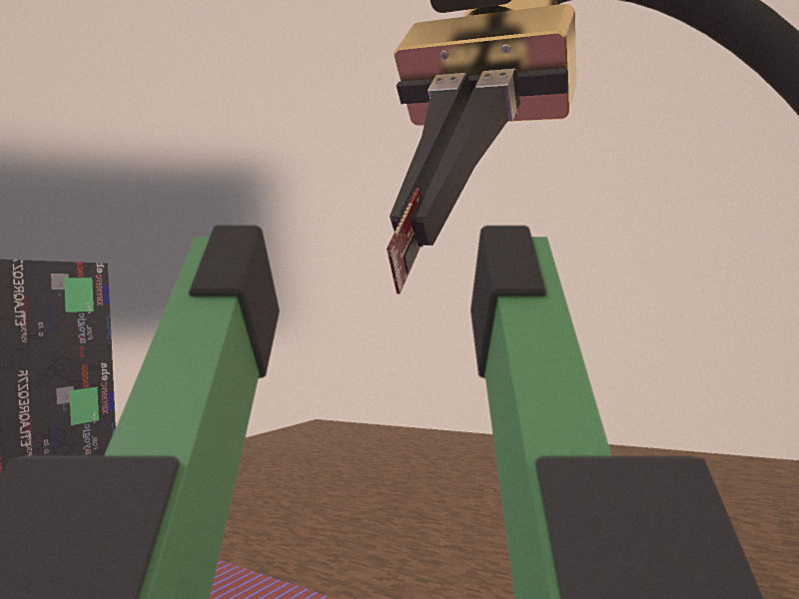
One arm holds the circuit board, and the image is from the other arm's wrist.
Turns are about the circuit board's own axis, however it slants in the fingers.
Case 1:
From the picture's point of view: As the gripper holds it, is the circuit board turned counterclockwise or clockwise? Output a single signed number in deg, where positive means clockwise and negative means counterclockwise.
6
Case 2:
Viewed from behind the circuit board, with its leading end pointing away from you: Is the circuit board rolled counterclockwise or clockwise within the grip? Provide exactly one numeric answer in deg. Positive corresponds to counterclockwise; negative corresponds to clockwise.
6
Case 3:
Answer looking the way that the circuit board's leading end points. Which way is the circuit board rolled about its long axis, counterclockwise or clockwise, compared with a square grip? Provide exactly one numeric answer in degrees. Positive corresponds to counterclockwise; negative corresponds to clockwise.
6
